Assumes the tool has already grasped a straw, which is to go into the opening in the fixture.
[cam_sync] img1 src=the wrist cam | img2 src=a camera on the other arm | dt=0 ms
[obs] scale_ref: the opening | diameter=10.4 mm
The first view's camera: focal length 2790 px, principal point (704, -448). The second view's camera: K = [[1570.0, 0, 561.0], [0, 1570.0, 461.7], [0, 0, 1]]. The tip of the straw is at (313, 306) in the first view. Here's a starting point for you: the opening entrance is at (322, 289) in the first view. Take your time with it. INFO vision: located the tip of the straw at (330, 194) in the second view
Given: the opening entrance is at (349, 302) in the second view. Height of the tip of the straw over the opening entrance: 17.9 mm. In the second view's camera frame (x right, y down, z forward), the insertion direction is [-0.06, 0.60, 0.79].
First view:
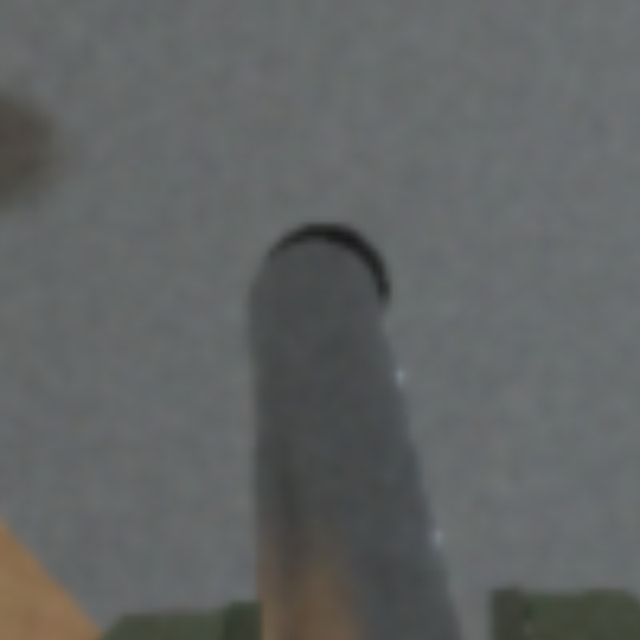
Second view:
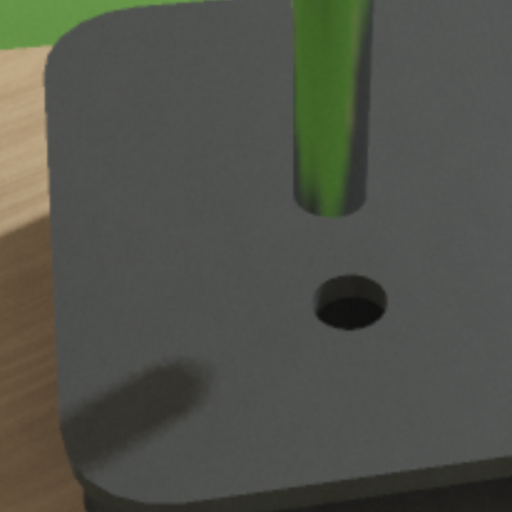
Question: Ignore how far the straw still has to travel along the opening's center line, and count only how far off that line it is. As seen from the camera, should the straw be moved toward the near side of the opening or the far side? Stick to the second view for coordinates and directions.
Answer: near

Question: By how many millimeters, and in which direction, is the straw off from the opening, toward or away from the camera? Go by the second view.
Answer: 2 mm away from the camera

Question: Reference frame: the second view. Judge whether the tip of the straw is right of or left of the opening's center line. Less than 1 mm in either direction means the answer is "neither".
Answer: left

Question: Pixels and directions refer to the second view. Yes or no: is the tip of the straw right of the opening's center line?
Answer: no

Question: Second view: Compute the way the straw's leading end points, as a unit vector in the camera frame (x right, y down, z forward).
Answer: [-0.12, 0.68, 0.72]

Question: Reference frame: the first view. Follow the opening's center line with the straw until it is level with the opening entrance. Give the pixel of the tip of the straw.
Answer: (335, 255)

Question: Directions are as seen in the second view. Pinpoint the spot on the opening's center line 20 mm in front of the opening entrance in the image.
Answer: (342, 195)

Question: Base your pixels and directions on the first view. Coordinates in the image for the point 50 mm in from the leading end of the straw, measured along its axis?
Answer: (341, 511)

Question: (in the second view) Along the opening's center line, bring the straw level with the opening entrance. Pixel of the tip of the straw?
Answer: (337, 290)

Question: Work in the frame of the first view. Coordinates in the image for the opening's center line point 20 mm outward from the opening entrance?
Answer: (296, 351)

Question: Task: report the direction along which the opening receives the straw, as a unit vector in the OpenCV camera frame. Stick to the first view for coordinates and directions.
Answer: [-0.04, 0.05, 1.00]

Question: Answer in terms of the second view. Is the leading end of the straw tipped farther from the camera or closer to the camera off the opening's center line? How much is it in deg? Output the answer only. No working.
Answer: closer, 6 degrees

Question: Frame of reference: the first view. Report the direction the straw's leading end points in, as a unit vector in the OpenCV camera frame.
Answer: [-0.17, 0.04, 0.98]

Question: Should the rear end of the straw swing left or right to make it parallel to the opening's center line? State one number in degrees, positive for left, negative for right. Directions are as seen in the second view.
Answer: 4

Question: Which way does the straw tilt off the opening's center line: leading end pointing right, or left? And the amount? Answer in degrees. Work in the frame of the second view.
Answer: left, 4 degrees

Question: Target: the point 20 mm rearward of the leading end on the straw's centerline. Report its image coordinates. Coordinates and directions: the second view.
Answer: (332, 61)
